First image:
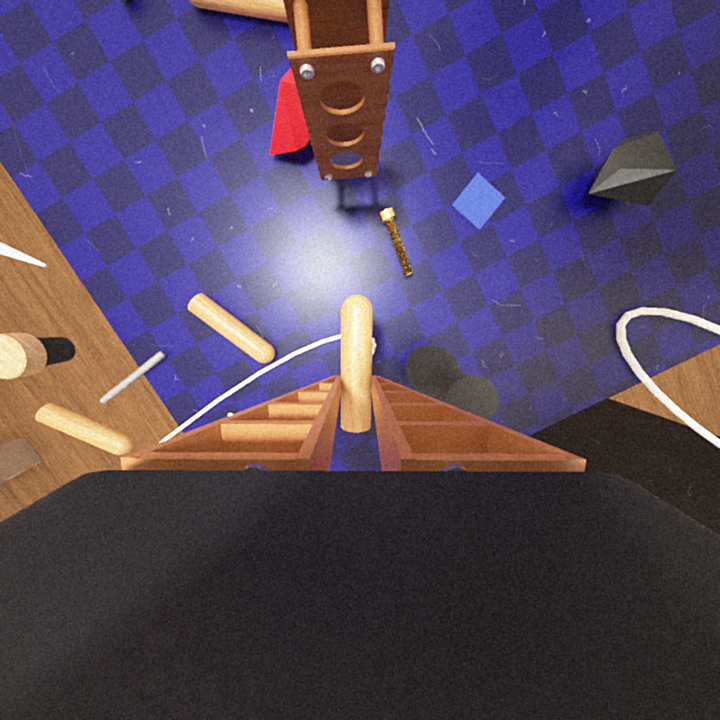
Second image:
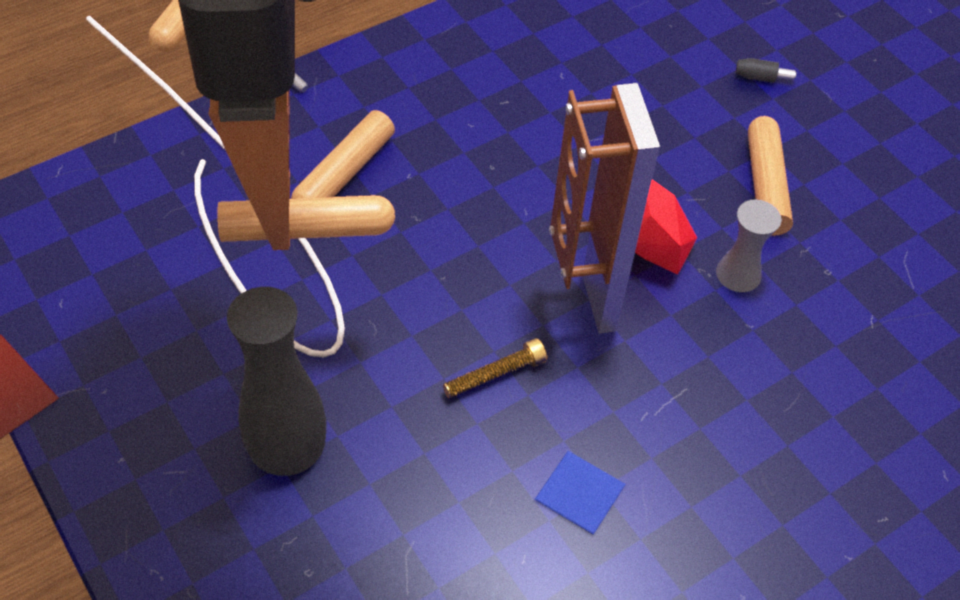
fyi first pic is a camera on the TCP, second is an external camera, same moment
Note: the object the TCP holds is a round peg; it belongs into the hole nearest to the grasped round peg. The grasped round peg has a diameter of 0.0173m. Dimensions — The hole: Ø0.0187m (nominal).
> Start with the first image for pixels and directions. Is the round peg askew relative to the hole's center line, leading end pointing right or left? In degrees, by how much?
5.3° right
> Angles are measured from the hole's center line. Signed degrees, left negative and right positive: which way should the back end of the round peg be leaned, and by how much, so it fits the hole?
+5.3°
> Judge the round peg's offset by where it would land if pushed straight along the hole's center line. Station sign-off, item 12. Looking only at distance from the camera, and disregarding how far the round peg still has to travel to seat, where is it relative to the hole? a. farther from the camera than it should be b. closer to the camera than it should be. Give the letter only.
a
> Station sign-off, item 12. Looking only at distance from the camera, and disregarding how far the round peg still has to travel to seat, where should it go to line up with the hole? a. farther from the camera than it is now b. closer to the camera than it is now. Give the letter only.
b
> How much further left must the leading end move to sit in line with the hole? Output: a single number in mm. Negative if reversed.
-0.5
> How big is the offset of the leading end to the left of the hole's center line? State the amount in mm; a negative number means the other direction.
0.5
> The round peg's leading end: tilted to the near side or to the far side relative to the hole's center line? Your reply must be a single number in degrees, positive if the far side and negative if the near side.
0.1
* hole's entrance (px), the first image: (344, 135)
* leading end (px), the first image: (356, 294)
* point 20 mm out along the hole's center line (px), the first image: (348, 179)
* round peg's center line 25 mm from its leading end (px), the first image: (356, 340)
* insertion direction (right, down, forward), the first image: [-0.08, -0.98, -0.17]
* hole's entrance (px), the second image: (567, 193)
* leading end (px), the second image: (394, 214)
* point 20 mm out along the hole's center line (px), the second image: (522, 198)
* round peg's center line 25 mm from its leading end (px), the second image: (337, 217)
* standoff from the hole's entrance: 77.0 mm
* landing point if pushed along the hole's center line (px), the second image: (566, 194)
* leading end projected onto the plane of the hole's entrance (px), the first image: (344, 137)
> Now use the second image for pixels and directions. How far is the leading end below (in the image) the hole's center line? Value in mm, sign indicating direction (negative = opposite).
0.7
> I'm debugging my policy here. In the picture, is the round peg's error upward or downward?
Downward
